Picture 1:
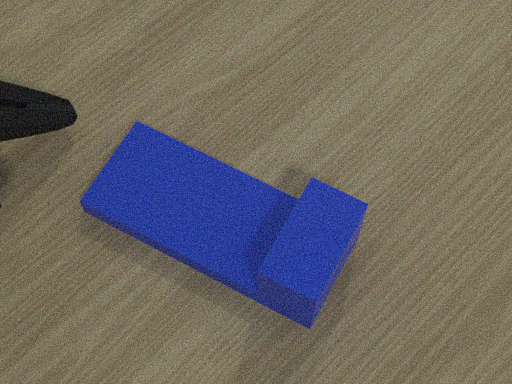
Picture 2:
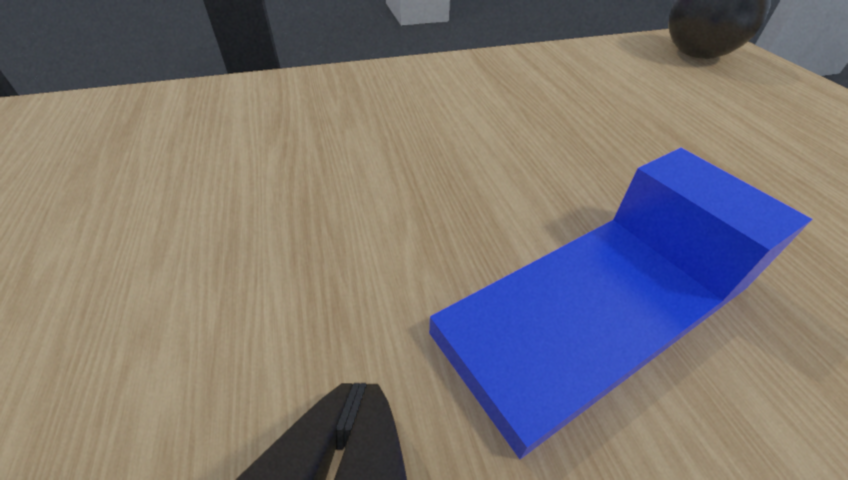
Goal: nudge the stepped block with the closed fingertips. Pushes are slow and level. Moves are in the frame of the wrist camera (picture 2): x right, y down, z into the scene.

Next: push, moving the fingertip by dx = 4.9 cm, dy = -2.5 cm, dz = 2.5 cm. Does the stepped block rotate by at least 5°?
Yes
